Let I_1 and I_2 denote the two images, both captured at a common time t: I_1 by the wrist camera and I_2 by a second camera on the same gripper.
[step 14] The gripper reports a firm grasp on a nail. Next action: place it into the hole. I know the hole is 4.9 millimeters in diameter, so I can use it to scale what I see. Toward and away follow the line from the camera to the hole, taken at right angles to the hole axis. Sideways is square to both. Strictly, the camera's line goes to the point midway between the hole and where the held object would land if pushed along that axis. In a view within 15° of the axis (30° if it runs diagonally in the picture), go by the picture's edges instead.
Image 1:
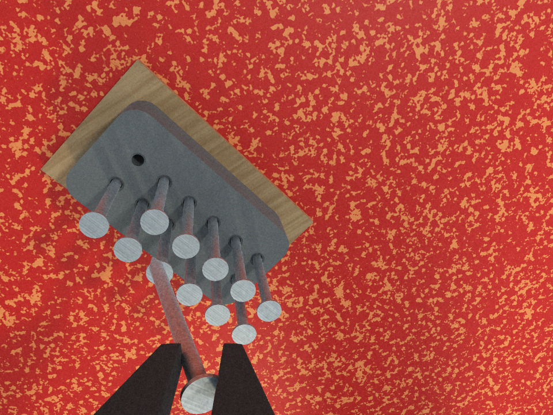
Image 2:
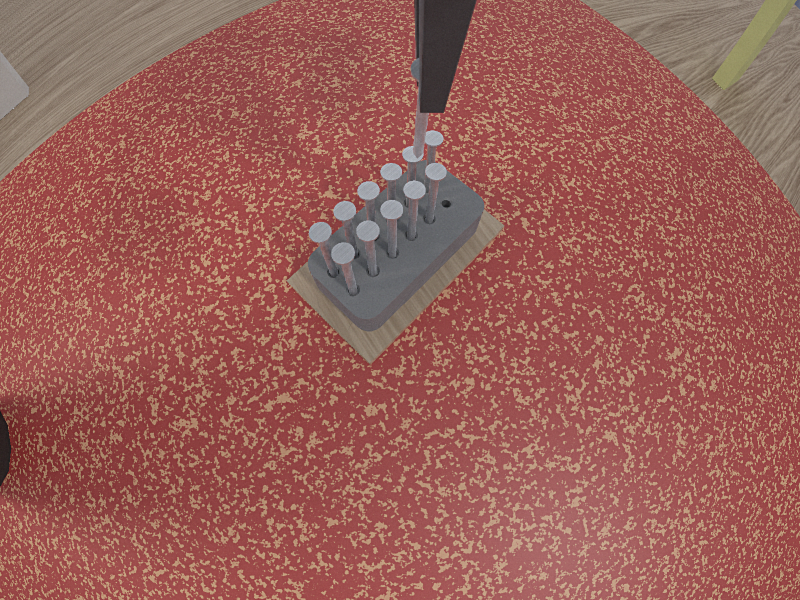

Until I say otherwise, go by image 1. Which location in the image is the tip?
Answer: (152, 257)
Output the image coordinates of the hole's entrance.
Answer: (137, 160)
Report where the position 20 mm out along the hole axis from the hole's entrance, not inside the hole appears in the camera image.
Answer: (130, 176)
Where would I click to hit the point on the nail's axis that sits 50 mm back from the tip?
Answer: (189, 355)
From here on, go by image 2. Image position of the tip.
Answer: (417, 157)
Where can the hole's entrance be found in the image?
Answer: (446, 202)
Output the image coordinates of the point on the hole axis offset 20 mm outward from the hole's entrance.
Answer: (450, 181)
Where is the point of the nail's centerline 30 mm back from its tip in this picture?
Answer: (421, 123)
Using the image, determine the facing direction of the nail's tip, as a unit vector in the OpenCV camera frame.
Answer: [0.00, 0.07, 1.00]
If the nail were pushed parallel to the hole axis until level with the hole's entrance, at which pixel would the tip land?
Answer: (413, 217)
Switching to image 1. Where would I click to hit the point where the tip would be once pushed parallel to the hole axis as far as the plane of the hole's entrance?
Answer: (164, 201)
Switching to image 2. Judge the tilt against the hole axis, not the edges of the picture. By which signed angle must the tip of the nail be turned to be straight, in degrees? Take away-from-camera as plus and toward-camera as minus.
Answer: -14°
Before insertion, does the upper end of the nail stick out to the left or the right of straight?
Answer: right
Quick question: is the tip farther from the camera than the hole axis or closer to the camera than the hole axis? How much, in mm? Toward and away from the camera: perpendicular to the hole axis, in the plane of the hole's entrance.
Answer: closer, 12.1 mm
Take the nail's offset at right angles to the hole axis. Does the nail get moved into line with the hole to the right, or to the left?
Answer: right
